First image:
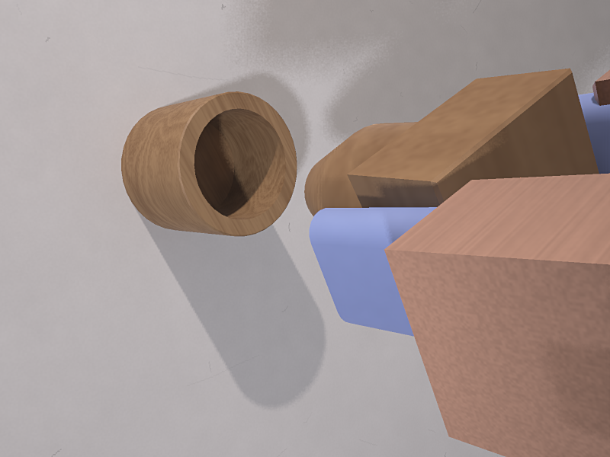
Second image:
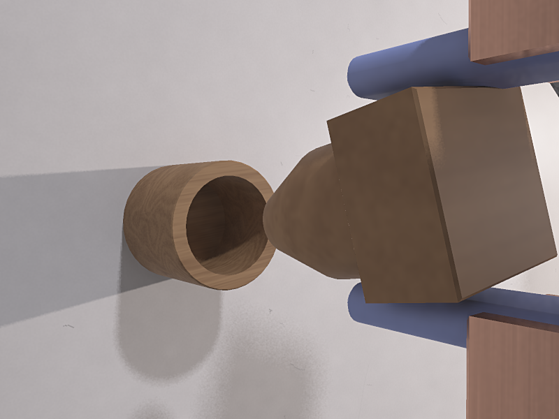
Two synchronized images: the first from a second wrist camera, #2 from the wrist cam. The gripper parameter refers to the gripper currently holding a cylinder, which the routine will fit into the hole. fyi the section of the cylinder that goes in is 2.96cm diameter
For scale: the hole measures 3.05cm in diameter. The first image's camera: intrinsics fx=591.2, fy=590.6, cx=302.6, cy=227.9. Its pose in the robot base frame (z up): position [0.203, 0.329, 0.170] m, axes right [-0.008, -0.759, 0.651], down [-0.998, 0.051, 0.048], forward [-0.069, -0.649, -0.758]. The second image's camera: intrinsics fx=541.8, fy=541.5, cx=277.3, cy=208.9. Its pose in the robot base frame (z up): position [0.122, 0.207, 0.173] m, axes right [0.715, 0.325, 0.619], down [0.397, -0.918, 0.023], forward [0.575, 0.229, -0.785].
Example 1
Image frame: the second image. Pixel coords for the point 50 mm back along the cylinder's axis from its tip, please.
(468, 185)
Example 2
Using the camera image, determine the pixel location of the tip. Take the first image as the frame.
(333, 190)
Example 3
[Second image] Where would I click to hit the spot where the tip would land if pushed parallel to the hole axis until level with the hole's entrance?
(212, 216)
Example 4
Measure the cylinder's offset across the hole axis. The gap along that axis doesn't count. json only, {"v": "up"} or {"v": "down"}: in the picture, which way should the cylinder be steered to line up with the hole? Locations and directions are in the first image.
{"v": "up"}
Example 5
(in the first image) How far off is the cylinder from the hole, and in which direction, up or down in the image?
7.1 mm down
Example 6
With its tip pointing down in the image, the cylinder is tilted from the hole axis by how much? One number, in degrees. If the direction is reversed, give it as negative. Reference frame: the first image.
-4
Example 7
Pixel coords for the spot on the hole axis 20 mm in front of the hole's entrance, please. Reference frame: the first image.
(288, 161)
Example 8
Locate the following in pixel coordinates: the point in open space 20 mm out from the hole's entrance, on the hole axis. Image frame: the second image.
(270, 228)
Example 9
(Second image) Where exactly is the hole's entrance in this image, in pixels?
(230, 225)
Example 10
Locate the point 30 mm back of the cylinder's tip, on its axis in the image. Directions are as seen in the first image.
(424, 201)
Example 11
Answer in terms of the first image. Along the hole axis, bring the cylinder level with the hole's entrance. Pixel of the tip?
(243, 190)
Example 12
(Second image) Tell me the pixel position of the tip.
(288, 221)
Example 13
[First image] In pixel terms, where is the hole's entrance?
(242, 164)
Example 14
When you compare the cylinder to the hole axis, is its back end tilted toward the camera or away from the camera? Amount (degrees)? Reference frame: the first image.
Toward, 9°
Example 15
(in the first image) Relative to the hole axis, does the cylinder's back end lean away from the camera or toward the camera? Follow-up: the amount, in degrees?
Toward, 9°
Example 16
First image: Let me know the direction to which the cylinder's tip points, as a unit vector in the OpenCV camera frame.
[-0.53, -0.13, 0.84]
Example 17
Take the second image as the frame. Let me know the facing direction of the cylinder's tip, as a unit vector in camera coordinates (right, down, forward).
[-0.61, 0.14, 0.78]
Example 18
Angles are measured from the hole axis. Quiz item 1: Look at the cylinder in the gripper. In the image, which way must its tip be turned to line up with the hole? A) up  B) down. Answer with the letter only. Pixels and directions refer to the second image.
A
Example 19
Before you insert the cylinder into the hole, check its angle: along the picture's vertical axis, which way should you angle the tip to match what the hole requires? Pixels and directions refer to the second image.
Up
